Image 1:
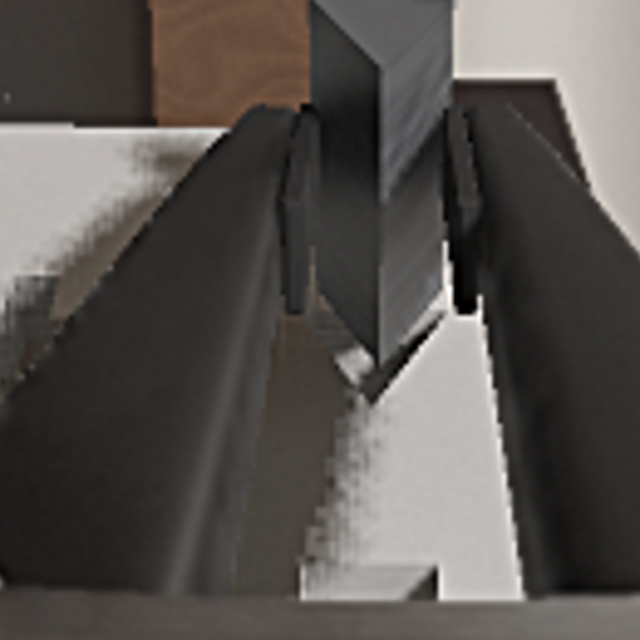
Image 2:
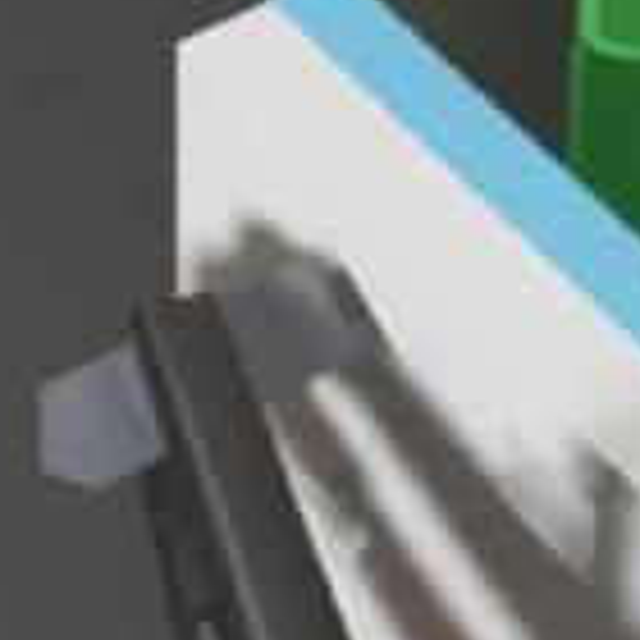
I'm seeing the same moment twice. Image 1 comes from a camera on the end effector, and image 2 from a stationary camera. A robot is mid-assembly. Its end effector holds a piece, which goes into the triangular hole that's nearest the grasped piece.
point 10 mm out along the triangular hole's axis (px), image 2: (285, 342)
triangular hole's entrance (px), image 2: (351, 309)
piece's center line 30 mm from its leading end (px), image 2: (123, 417)
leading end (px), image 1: (379, 315)
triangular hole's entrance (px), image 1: (373, 340)
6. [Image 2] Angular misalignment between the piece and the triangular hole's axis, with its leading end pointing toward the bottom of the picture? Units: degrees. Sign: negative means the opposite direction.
0.1
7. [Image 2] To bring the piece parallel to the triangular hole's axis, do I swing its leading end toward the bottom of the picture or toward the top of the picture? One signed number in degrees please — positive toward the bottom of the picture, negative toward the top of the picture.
-0.1
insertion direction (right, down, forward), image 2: [0.78, -0.36, 0.51]
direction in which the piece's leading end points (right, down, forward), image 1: [0.03, 0.84, 0.55]
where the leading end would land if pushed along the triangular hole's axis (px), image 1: (379, 338)
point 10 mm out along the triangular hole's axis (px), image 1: (373, 275)
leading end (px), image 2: (325, 316)
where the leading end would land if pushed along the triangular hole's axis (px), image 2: (349, 304)
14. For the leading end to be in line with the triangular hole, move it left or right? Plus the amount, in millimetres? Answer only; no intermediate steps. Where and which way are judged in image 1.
left, 1 mm
